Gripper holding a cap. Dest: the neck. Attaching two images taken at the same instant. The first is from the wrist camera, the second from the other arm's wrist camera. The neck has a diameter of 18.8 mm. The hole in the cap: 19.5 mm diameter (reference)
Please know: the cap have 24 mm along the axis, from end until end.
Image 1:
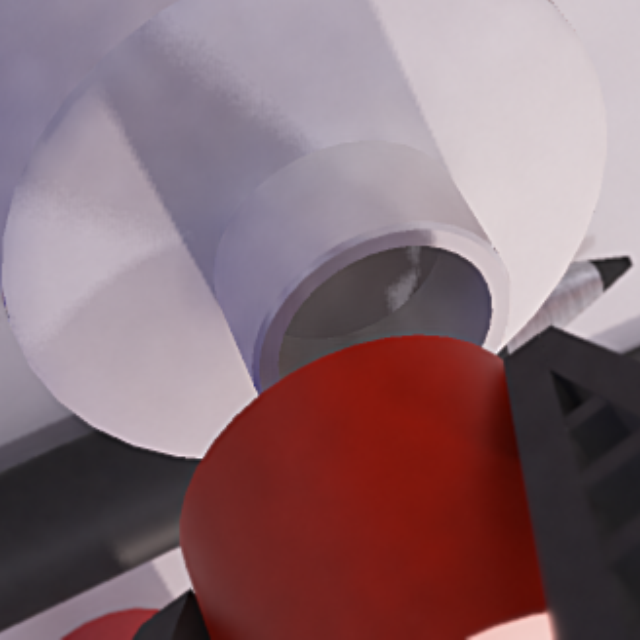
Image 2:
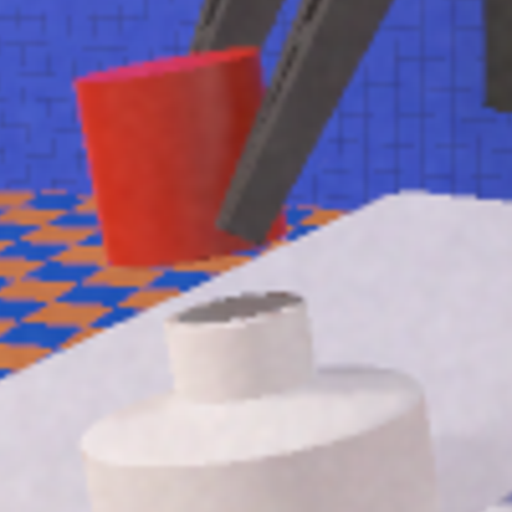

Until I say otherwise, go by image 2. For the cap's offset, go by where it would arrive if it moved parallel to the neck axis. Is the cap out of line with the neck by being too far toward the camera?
No
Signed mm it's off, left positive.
3.5 mm
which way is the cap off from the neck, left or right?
left
